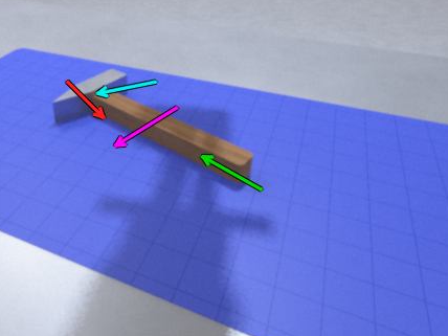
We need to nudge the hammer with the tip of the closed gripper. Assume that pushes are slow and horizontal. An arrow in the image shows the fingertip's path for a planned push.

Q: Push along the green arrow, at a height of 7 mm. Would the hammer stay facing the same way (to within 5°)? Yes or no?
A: Yes
